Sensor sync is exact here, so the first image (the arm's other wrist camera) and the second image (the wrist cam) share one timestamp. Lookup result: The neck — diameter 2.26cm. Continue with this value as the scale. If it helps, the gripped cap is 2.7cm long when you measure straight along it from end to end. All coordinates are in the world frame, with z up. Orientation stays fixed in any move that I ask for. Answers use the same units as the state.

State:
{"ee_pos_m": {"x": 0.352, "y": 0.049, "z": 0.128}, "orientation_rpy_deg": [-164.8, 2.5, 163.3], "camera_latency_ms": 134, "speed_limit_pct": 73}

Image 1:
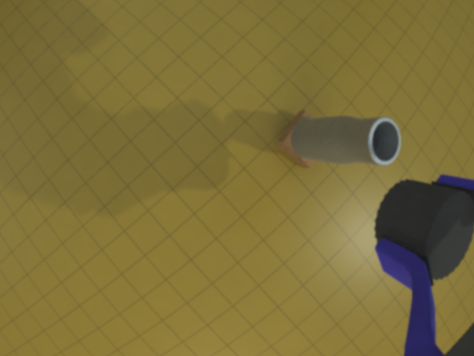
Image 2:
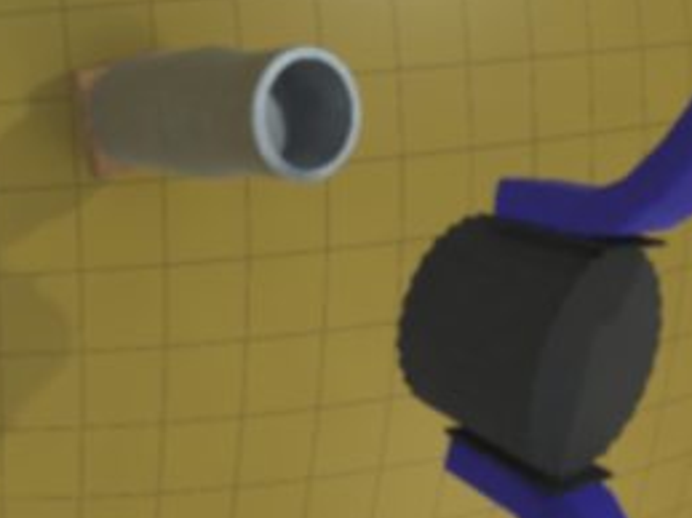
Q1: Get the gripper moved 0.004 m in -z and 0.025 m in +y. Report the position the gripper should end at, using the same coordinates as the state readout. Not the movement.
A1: {"x": 0.352, "y": 0.074, "z": 0.124}
